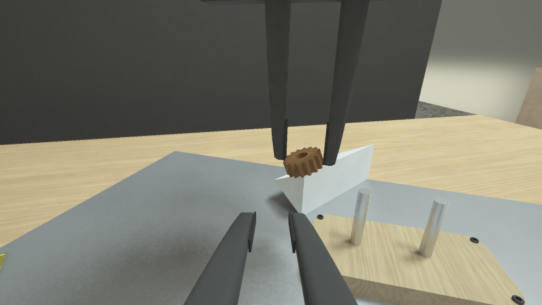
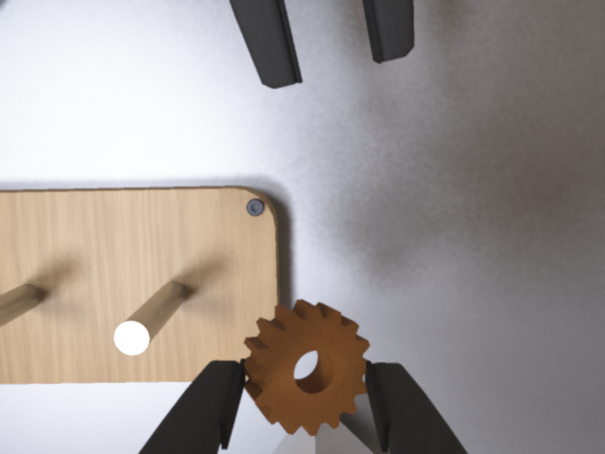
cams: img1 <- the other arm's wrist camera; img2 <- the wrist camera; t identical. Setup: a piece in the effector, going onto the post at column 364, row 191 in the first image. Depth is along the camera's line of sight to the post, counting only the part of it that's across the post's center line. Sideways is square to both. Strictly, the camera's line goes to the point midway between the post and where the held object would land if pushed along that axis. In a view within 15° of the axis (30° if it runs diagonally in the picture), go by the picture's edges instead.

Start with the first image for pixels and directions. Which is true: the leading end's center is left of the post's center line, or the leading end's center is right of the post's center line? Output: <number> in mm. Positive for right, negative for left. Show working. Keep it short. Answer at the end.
Leading end at [305, 167], post at [364, 191]
Gap along the axis ≈ 10.5 mm
Pushed straight on, it lands at [304, 182]
Its miss has a component of 60.9 px left
Scale that way ≈ 1.63 px/mm
Offset = 60.9 / 1.63 = 37.4 mm
Answer: -37.4
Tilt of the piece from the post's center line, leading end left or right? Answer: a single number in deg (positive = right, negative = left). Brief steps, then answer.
Leading end at [305, 167]
10 mm back along its center line: [300, 154]
If it were straight, that would be at [306, 153]
The difference has a component of 5.6 px left
At about 1.61 px/mm, that's 5.6 / 1.61 = 3.5 mm
Its back end leans asin(3.5 / 10) = 20° that way, so its leading end points right
Answer: 20
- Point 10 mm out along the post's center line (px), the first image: [367, 176]
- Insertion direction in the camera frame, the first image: [-0.02, 0.93, 0.38]
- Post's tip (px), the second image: [131, 338]
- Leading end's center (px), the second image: [298, 359]
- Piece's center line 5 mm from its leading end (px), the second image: [307, 366]
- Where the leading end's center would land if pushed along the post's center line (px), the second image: [299, 342]
